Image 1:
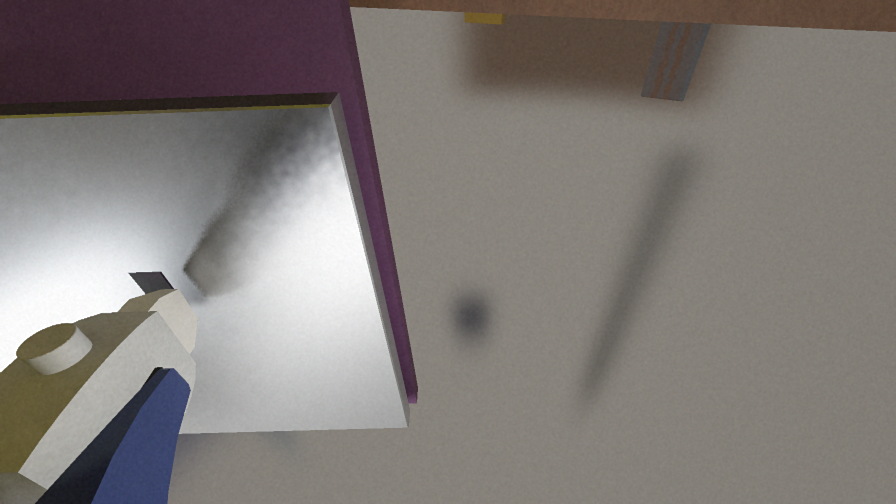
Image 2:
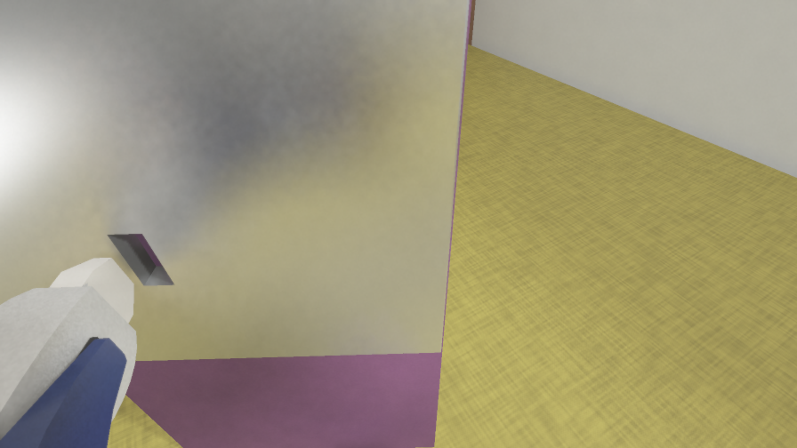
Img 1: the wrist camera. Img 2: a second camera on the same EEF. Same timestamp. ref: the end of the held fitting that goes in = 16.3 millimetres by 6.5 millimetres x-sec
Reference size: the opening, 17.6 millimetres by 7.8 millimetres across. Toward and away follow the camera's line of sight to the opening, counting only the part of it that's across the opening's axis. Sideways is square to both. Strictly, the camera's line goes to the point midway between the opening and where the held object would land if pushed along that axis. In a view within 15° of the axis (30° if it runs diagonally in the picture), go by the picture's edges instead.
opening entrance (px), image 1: (164, 297)
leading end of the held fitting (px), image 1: (180, 304)
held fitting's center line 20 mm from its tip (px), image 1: (120, 377)
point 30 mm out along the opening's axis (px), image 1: (69, 419)
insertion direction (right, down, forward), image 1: [-0.01, -0.65, 0.76]
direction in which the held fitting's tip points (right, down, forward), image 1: [-0.01, -0.61, 0.80]
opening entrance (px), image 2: (143, 261)
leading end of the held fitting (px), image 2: (114, 271)
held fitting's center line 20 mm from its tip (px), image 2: (61, 353)
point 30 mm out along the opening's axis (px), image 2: (58, 386)
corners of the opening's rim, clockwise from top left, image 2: (106, 234), (142, 233), (174, 285), (143, 285)
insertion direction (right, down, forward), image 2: [-0.01, -0.65, 0.76]
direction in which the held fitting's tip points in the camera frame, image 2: [-0.02, -0.69, 0.72]
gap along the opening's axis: 3 mm
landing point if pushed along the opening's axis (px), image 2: (120, 263)
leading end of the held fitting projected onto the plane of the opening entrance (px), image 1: (186, 296)

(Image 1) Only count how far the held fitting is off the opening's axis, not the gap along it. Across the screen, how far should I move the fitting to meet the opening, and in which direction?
3 mm to the left

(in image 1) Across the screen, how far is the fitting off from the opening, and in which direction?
3 mm to the right

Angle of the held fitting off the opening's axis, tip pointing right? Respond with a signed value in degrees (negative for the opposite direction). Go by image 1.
3

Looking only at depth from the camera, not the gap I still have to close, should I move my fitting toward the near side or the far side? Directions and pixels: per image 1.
Toward the far side.

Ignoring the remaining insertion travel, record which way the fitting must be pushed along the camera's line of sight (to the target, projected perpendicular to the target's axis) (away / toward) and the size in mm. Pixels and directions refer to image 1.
Away, 4 mm

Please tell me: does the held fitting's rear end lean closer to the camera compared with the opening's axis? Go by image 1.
yes

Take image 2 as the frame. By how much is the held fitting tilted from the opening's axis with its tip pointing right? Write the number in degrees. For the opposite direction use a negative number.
-3

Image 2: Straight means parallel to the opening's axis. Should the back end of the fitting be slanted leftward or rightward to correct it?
It should be slanted leftward.
